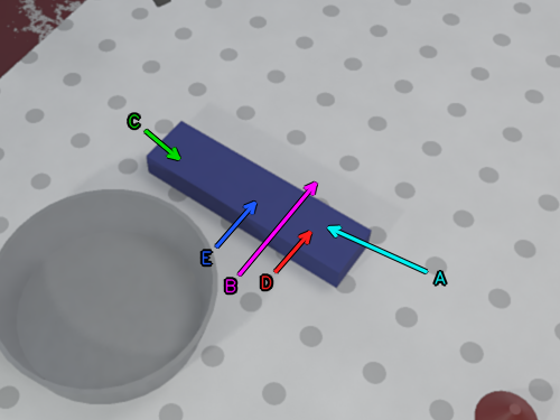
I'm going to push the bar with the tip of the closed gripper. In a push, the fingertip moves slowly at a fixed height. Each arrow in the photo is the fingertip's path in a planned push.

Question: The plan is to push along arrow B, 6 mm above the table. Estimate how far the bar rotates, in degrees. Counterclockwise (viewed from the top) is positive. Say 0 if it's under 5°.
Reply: 43
